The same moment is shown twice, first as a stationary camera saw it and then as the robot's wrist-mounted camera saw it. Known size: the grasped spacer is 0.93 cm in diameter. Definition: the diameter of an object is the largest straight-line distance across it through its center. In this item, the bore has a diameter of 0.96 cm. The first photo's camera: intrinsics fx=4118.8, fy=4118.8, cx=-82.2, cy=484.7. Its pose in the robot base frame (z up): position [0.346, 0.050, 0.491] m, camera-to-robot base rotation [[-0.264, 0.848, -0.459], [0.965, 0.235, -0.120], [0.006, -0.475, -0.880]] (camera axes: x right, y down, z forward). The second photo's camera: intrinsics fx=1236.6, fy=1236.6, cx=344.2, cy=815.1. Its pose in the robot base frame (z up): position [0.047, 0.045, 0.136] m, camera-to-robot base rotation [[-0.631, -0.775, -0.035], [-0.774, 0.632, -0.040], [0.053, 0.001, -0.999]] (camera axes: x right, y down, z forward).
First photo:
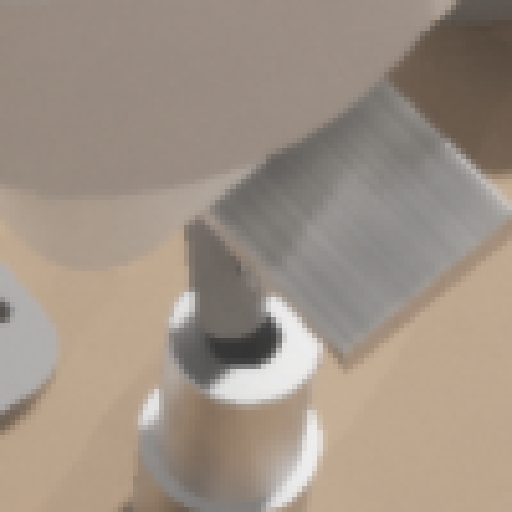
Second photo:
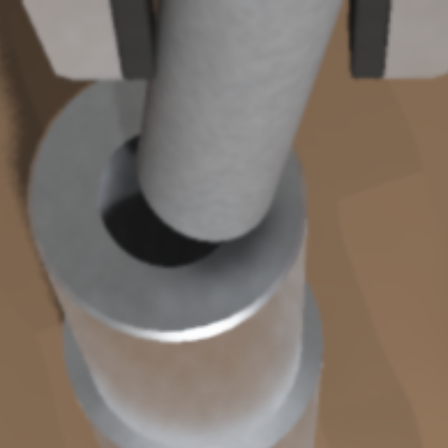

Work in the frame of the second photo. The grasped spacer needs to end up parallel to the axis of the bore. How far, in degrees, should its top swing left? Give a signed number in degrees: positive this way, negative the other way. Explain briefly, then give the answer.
Tip at [207, 171]
10 mm back along its center line: [228, 83]
If it were straight, that would be at [197, 83]
The difference has a component of 31.1 px right
At about 16.93 px/mm, that's 31.1 / 16.93 = 1.8 mm
Its top leans asin(1.8 / 10) = 10° that way, so its tip points left
Answer: 10

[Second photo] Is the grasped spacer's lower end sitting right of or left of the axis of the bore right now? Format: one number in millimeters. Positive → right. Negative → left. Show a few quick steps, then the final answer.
Tip at [207, 171], bore at [167, 198]
Gap along the axis ≈ 3.0 mm
Pushed straight in, it lands at [209, 194]
Its miss has a component of 41.9 px right
Scale that way ≈ 14.43 px/mm
Offset = 41.9 / 14.43 = 2.9 mm
Answer: 2.9

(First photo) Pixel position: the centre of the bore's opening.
[244, 336]

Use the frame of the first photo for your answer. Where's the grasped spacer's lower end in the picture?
[230, 308]

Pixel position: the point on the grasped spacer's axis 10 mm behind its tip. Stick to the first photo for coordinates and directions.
[225, 257]

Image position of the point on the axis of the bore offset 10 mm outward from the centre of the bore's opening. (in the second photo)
[153, 117]

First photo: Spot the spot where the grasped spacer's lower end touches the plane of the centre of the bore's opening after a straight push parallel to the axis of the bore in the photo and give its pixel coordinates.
[228, 321]

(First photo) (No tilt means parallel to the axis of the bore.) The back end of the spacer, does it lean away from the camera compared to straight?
Yes
